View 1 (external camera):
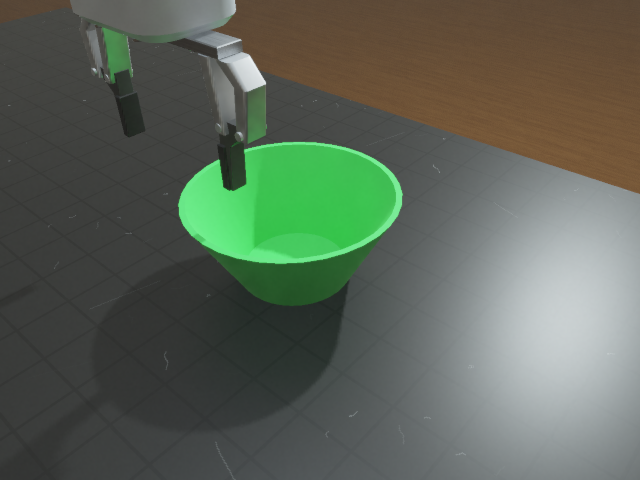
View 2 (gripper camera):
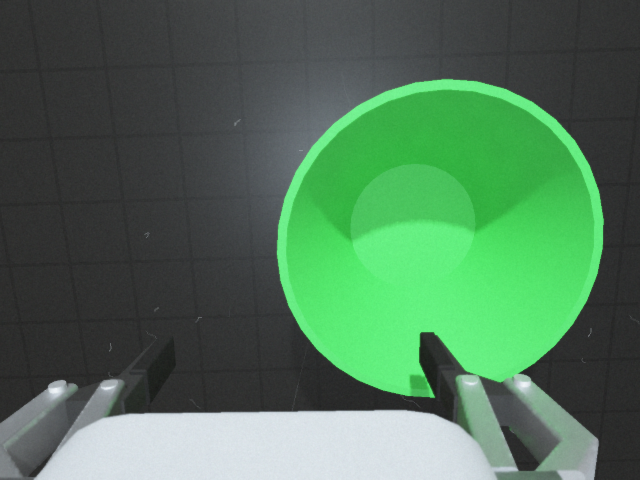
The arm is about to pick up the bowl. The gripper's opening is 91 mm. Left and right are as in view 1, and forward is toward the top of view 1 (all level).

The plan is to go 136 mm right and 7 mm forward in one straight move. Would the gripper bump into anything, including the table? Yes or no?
No
